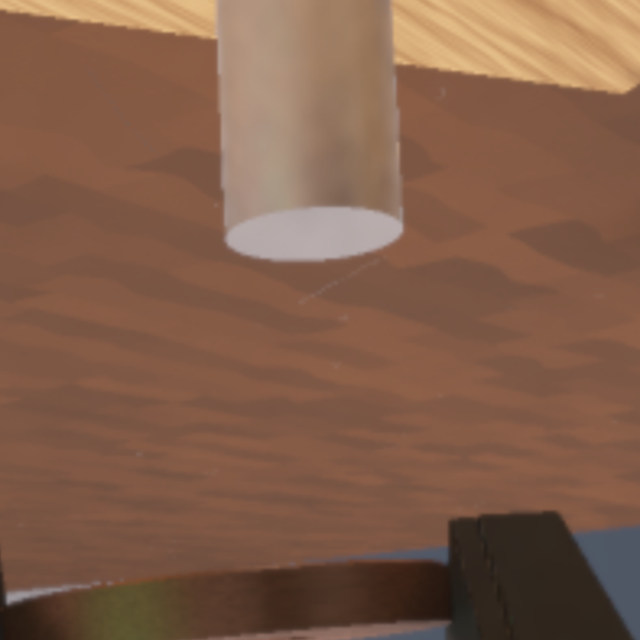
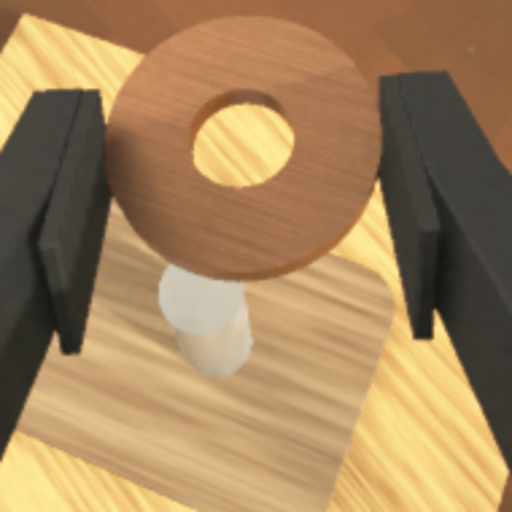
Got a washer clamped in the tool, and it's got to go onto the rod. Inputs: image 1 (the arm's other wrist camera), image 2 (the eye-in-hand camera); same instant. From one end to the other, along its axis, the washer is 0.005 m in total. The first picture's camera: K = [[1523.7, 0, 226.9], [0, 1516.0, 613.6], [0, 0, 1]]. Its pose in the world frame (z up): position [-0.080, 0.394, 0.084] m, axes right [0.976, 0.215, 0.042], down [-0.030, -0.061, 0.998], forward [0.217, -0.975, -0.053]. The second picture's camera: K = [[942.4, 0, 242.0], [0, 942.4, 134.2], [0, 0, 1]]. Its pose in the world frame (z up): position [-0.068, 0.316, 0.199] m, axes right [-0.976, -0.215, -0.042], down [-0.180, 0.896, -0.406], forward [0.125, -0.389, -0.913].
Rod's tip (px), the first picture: [313, 235]
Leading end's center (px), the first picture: [224, 587]
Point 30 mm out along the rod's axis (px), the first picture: [331, 613]
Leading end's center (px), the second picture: [244, 150]
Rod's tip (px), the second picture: [200, 292]
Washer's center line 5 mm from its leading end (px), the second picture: [240, 136]
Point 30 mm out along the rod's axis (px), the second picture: [182, 235]
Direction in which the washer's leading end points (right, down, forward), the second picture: [0.10, 0.40, 0.91]
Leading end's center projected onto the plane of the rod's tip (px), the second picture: [250, 212]
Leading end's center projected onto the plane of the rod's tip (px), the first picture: [211, 285]
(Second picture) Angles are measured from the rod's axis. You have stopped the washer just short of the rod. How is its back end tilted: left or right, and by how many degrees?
Left, 3.2°
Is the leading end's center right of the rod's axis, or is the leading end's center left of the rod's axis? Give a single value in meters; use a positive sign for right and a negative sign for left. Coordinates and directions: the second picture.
0.0107
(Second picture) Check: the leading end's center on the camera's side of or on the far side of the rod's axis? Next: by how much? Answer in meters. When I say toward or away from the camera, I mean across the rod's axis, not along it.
Far side, 0.0117 m
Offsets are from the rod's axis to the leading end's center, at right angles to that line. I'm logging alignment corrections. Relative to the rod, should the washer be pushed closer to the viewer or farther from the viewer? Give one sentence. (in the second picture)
It should be pushed closer to the viewer.
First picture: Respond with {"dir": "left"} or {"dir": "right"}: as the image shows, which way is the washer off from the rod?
{"dir": "left"}
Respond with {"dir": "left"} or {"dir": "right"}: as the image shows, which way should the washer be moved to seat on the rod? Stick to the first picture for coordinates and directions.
{"dir": "right"}
